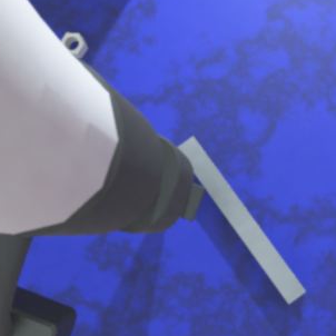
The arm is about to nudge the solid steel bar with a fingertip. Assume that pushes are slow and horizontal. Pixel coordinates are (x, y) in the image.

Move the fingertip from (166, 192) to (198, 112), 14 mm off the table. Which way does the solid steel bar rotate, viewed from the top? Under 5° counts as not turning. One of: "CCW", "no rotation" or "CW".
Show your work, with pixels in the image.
In the image, it goes mostly up.
The center of mass is at (241, 219).
The push's line passes left of the center of mass.
Pushing up, left of the center of mass, turns it clockwise.
Answer: CW
